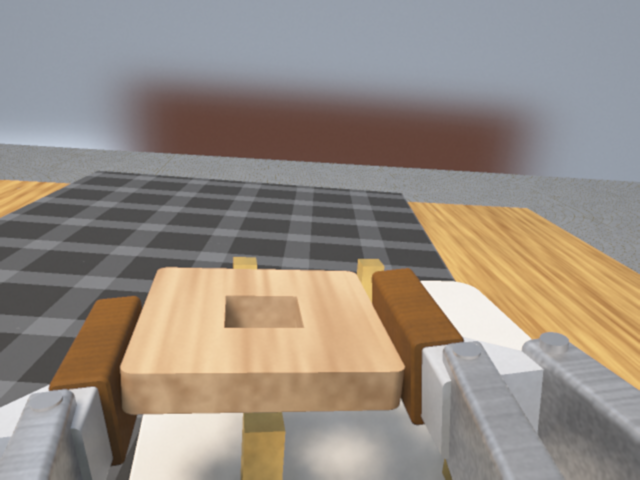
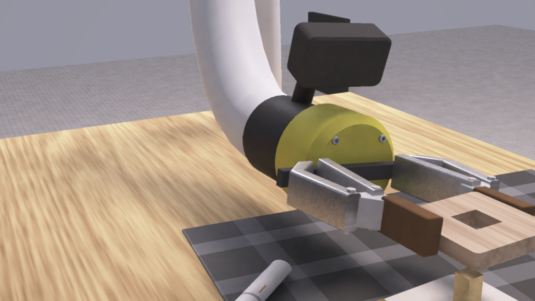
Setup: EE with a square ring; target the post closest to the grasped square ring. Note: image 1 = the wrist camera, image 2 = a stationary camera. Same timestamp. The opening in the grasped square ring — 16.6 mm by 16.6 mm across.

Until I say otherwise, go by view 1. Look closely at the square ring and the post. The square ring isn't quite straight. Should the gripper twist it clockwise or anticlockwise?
anticlockwise
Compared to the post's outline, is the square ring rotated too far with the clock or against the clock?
with
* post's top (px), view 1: [263, 419]
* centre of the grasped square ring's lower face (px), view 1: [261, 345]
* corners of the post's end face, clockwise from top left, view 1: [243, 408], [281, 407], [285, 431], [244, 432]
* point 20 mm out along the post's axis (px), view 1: [267, 343]
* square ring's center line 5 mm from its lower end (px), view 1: [262, 324]
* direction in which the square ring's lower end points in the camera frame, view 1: [-0.07, 0.95, 0.30]
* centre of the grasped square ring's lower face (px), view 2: [474, 235]
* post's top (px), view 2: [469, 273]
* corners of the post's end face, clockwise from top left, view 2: [455, 271], [468, 266], [483, 274], [469, 280]
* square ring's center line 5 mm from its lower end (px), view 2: [475, 225]
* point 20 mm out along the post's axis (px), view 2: [472, 235]
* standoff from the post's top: 19.7 mm
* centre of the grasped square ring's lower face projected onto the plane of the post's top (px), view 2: [471, 272]
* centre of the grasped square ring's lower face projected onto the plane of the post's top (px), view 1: [257, 420]
